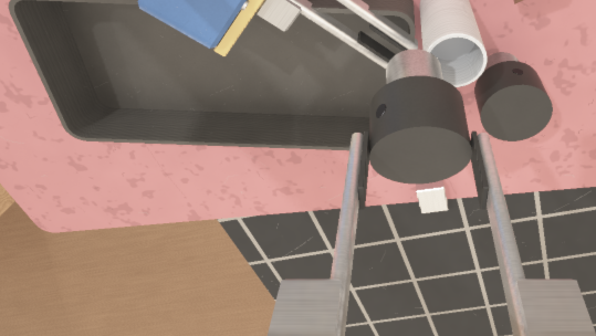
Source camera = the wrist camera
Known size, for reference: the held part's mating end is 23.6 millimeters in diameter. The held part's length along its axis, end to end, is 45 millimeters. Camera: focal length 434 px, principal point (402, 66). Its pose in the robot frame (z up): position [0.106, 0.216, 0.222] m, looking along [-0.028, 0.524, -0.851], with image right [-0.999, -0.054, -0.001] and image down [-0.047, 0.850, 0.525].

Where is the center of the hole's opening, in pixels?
(455, 61)
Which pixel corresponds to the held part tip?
(413, 68)
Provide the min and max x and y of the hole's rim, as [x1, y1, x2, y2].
[427, 37, 483, 85]
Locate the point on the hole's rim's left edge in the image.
(427, 65)
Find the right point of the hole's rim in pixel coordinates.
(483, 58)
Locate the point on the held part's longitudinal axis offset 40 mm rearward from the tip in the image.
(419, 146)
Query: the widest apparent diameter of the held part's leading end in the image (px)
52 px
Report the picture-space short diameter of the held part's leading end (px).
36 px
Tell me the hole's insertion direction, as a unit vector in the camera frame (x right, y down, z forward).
[0.00, -0.52, 0.85]
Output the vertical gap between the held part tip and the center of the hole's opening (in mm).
3.6 mm
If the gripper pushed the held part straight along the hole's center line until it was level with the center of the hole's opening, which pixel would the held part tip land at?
(413, 63)
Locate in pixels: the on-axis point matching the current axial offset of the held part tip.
(456, 66)
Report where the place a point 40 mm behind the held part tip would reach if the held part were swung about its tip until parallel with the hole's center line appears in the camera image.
(415, 128)
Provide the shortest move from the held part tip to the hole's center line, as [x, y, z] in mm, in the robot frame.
[-18.3, -2.0, 0.0]
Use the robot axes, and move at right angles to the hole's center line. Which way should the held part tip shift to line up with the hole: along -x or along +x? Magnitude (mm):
-x, 18.3 mm
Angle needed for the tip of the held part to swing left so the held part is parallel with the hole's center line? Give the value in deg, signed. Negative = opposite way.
0
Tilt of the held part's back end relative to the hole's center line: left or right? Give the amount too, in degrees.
0°
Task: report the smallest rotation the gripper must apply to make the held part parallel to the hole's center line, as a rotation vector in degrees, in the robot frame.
[13, 3, 0]
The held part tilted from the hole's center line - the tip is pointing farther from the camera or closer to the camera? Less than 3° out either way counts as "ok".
closer
